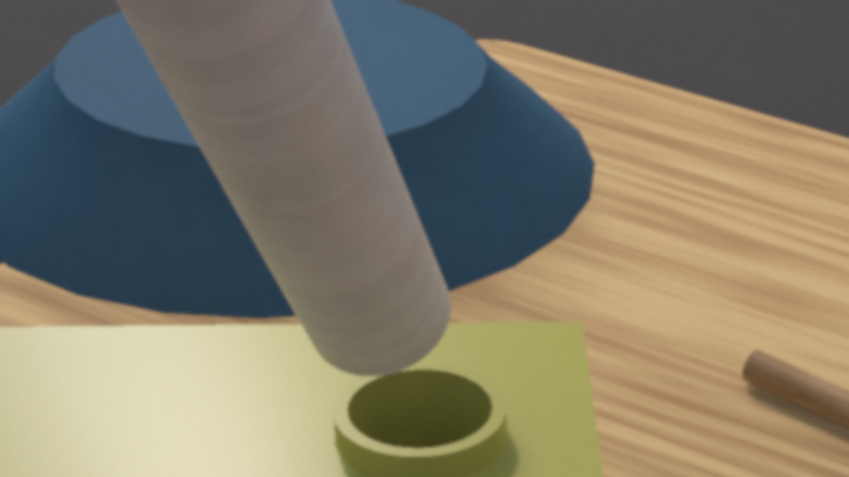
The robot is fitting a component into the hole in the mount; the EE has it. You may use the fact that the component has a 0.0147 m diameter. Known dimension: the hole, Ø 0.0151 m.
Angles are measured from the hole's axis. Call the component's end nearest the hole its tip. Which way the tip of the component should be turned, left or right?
It should be turned to the left.
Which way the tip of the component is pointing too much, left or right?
It points too much to the right.
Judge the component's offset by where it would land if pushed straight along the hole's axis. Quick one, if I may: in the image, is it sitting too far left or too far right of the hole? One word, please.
left
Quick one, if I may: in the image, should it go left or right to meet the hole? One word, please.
right
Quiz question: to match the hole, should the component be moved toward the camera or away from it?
Toward it
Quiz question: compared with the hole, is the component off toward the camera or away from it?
Away from it
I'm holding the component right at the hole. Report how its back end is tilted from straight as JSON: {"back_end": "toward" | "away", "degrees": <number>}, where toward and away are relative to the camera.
{"back_end": "toward", "degrees": 26}
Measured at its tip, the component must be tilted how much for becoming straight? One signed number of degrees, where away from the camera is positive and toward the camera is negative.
-26°
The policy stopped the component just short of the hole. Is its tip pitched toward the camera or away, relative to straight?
Its tip is pitched away from the camera.
